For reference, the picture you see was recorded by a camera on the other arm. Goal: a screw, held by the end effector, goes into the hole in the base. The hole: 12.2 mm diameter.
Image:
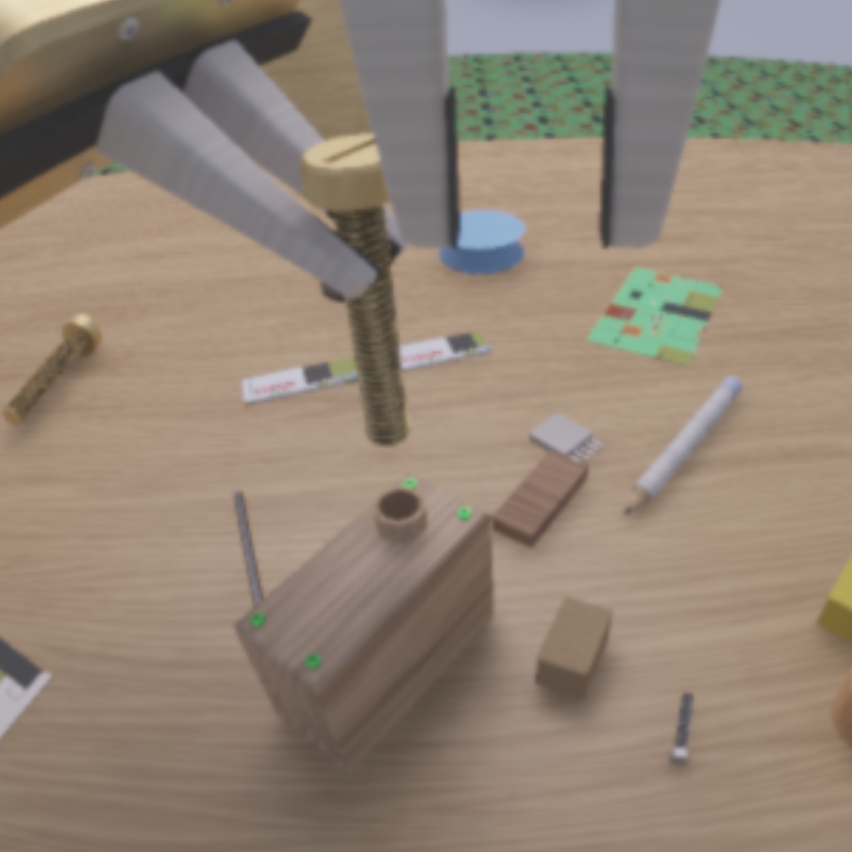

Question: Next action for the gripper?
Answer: It's lined up and straight, so guide it straight in.
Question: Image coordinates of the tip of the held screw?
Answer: (388, 434)
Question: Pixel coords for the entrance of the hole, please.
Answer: (399, 504)
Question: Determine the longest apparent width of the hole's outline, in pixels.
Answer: 42
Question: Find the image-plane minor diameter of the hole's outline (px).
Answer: 30
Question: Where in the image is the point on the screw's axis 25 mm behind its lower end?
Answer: (377, 356)
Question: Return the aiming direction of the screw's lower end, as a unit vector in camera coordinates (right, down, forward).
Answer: [0.01, 0.81, 0.59]
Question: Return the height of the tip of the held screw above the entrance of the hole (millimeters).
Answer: 27
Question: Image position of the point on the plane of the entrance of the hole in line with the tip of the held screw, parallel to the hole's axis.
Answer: (399, 504)
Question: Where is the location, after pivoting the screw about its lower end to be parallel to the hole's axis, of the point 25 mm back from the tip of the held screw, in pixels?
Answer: (378, 356)
